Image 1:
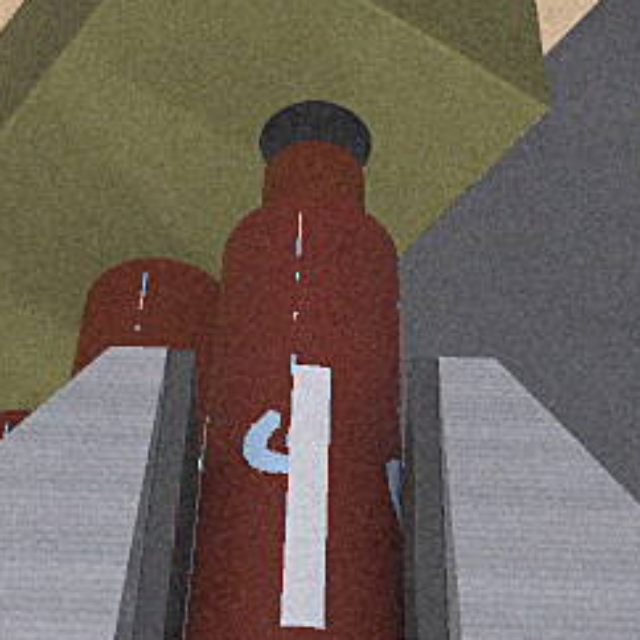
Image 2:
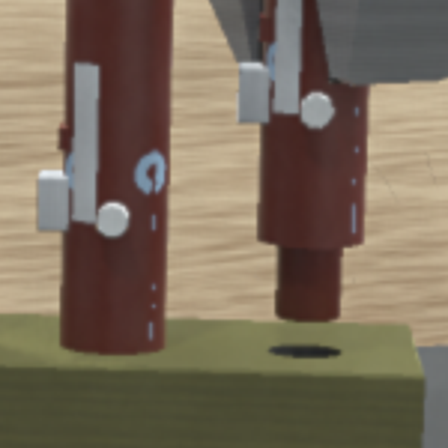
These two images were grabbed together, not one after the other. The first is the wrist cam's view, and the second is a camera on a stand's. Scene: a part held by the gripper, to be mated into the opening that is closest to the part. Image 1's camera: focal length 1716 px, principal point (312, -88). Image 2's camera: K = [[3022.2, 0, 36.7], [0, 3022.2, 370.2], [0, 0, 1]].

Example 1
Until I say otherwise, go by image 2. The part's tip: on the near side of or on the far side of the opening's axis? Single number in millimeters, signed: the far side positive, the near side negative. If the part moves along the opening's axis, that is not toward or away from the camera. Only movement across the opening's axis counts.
0.1

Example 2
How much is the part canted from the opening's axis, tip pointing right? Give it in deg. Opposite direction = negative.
0

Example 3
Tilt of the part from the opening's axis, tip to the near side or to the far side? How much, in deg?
0°
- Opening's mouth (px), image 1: (315, 144)
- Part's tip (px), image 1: (314, 177)
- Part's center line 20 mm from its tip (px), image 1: (304, 404)
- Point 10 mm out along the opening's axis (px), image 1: (311, 243)
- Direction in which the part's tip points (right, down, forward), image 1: [0.03, -0.54, 0.84]
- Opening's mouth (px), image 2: (305, 351)
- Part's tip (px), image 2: (307, 317)
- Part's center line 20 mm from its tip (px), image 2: (314, 130)
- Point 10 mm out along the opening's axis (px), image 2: (308, 258)
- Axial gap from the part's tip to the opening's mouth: 3.7 mm
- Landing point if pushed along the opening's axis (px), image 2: (306, 351)
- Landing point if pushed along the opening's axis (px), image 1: (315, 143)
